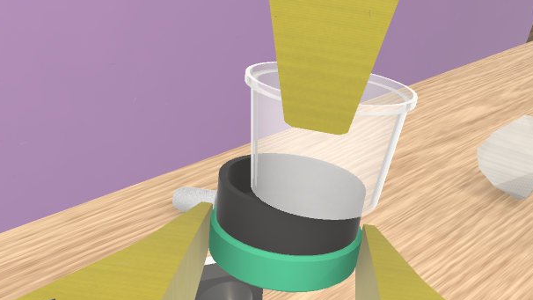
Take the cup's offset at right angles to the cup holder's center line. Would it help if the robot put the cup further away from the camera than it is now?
Yes
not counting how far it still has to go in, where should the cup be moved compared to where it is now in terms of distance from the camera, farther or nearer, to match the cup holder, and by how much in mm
farther, 7.5 mm
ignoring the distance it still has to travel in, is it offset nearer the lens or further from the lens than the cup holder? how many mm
nearer the lens, 7.5 mm
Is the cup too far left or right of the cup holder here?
right
